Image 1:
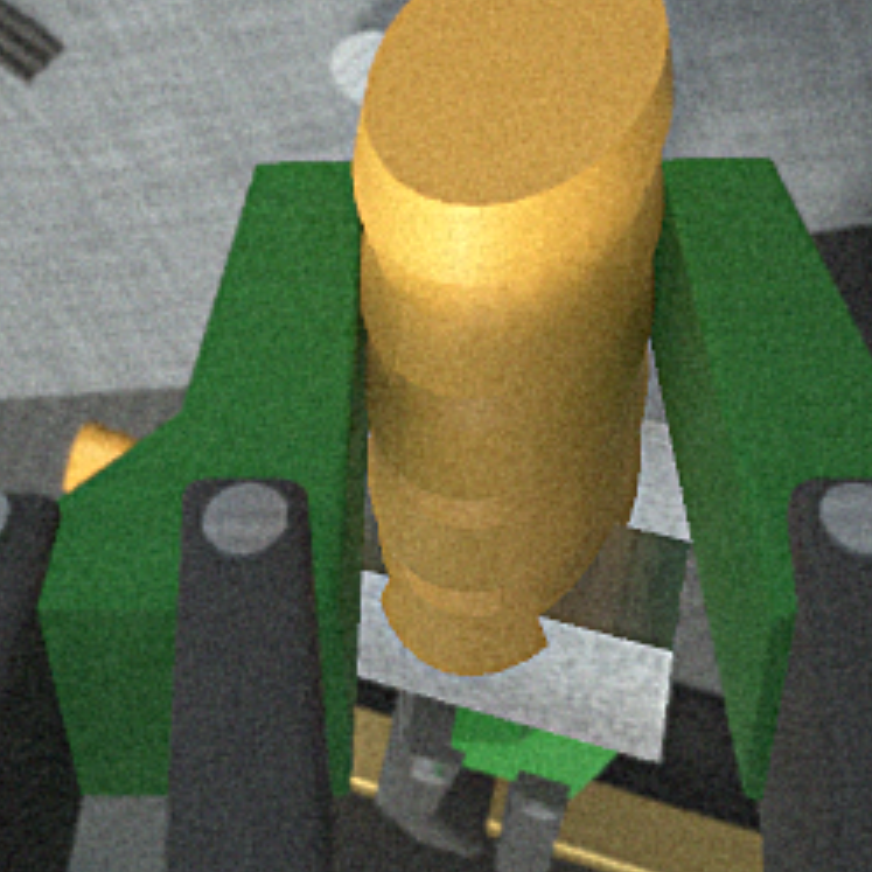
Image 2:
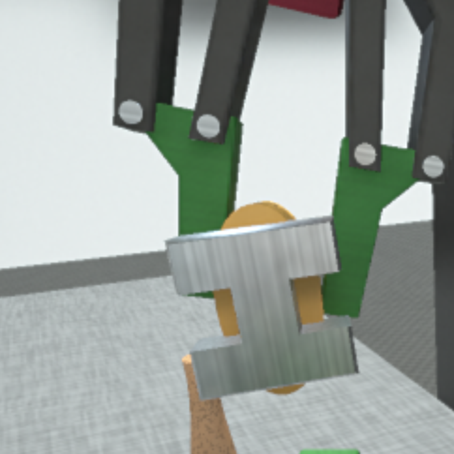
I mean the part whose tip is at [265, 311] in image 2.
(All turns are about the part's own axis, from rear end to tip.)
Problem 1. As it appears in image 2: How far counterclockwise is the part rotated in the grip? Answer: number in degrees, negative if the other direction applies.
+16.9

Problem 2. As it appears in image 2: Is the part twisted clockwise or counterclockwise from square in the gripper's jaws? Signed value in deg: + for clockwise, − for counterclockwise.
-16.9

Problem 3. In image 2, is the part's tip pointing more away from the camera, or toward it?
toward

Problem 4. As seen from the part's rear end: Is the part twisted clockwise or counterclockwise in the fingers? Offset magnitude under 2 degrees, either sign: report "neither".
clockwise
